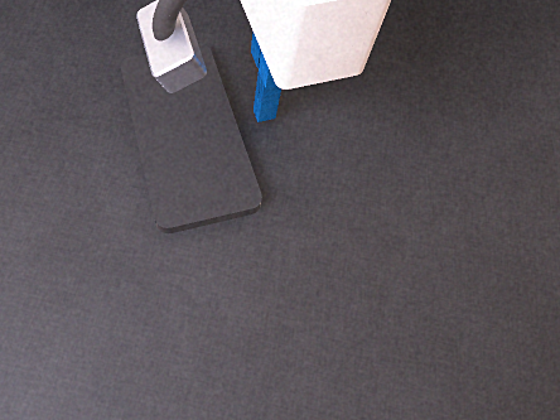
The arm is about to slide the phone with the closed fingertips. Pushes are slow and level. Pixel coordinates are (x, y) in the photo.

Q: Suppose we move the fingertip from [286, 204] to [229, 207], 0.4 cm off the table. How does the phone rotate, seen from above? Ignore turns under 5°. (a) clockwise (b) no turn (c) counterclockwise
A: a
